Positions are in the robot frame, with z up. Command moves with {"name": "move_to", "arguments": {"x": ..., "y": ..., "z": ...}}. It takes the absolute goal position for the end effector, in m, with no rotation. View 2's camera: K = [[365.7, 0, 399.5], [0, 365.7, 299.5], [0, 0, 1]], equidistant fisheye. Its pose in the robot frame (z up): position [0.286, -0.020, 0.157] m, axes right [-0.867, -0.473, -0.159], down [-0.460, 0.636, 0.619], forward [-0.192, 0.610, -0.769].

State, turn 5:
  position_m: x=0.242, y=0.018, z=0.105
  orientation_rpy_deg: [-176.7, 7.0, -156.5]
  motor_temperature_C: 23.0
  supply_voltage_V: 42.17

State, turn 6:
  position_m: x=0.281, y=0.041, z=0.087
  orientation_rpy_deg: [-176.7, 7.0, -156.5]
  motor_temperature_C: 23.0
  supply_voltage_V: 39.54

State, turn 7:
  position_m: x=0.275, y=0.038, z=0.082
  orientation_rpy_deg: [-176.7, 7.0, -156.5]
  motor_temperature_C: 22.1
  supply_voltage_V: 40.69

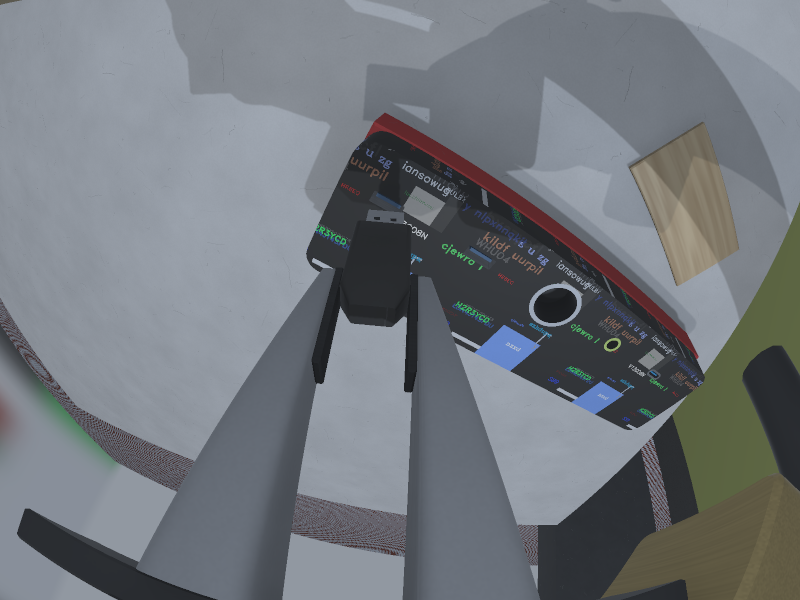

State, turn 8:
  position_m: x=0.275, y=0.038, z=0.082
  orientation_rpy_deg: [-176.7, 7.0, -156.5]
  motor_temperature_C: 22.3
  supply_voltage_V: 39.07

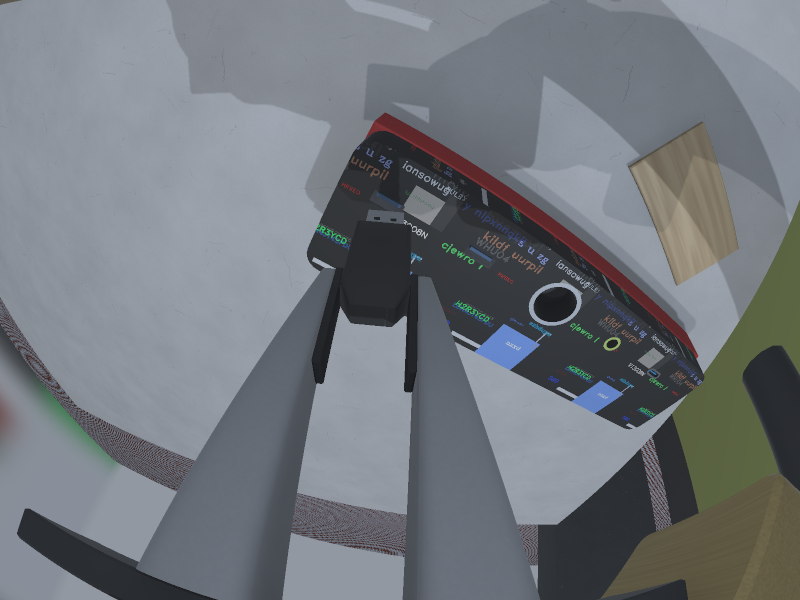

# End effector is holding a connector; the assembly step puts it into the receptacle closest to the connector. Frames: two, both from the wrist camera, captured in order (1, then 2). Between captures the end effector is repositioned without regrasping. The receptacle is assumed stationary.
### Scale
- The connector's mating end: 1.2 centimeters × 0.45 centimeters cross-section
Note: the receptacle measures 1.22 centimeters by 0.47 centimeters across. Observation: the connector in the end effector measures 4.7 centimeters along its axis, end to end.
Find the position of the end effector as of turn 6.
x=0.281, y=0.041, z=0.087
